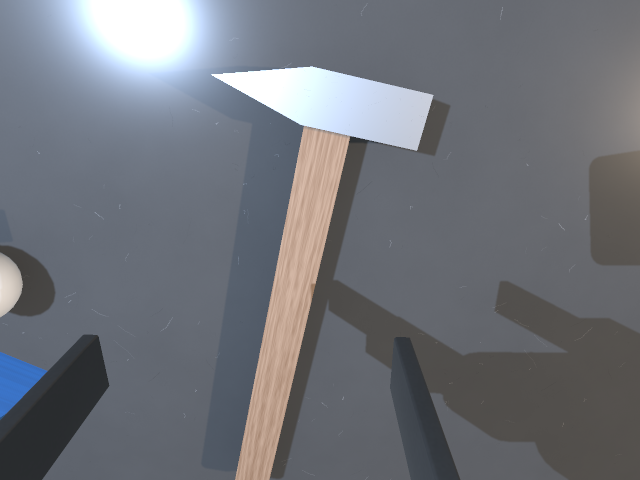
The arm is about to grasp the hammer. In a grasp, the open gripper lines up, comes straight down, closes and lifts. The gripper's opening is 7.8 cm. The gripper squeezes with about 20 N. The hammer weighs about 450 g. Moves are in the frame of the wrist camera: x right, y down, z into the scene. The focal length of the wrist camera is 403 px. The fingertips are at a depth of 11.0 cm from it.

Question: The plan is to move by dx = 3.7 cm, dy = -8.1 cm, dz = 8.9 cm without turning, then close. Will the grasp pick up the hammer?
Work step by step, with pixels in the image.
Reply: Open fingertips: (275, 142) and (433, 143)
Their height above the table: 1.4 cm
Way in: clear.
The fingers overlap it by 1.1 cm from their tips.
Width at the pads: 5.8 cm
Once gripped, the pads press on it about 10° from head-on.
Weight: about 450 g
Center of mass: (330, 142), 1.4 cm horizontally from the middle of where it's gripped
The pads can hold that.
Answer: Yes
